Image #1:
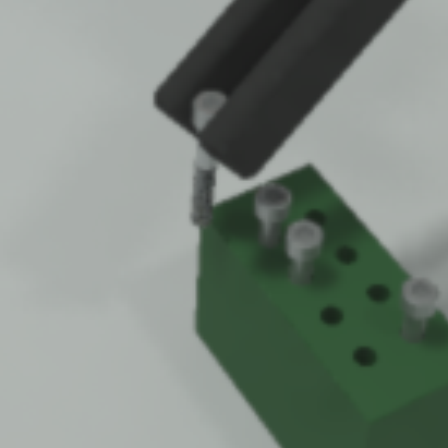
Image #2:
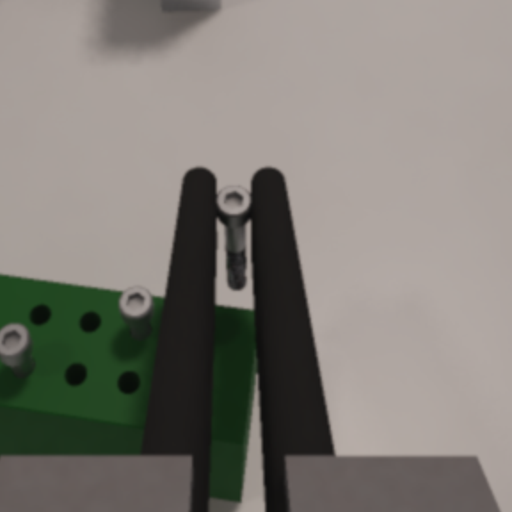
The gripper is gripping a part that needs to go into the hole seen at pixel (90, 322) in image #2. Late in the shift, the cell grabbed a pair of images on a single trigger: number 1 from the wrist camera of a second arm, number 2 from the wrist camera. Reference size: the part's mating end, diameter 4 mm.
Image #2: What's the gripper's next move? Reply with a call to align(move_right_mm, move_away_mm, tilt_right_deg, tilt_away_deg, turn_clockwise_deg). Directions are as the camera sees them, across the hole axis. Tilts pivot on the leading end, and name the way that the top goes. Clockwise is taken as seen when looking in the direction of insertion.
align(-29.1, -1.2, 2, 1, 0)
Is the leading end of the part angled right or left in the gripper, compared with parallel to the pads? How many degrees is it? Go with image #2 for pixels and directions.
Right, 1 degree
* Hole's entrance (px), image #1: [331, 315]
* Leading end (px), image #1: [200, 219]
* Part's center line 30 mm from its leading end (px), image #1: [211, 104]
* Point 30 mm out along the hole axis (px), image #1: [347, 201]
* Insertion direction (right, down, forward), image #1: [-0.01, 0.72, 0.69]
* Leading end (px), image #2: [237, 282]
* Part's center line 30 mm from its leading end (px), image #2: [233, 200]
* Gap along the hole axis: 3.8 mm
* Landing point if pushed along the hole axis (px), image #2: [236, 291]
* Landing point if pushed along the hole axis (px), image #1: [200, 233]
